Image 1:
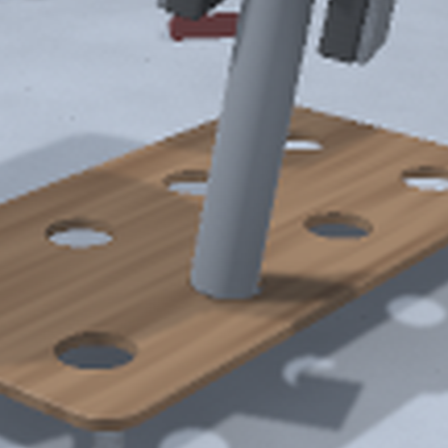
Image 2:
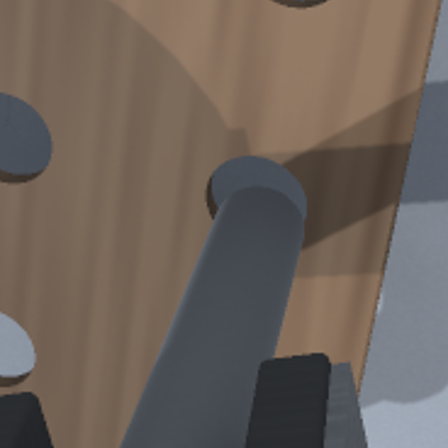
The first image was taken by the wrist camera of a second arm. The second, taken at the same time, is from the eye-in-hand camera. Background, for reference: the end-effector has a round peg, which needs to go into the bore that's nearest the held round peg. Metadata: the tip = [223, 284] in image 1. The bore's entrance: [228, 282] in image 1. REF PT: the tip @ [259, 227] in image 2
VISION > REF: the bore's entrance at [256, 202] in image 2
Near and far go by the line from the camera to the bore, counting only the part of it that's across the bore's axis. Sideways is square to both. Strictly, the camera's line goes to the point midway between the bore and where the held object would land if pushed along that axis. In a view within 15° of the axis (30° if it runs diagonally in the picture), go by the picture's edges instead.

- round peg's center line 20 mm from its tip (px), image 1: [243, 176]
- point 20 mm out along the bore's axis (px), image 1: [231, 175]
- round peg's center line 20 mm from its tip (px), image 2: [231, 312]
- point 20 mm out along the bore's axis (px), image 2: [207, 295]
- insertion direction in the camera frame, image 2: [0.17, -0.33, 0.93]
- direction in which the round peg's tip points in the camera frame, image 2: [0.05, -0.25, 0.97]
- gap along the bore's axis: 1.0 mm
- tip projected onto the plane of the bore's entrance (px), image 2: [261, 223]
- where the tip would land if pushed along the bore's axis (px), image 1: [223, 289]
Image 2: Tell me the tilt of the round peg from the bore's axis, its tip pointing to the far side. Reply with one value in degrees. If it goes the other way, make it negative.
7
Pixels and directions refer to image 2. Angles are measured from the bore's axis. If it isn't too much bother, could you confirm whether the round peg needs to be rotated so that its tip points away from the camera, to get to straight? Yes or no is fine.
No
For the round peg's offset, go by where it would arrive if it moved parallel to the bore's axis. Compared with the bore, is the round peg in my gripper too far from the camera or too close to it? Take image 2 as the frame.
It's too far from the camera.
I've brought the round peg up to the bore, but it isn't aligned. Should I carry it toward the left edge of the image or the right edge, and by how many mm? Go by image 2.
The left edge, 1.9 mm
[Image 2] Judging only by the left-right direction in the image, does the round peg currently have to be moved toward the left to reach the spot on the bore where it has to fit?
Yes
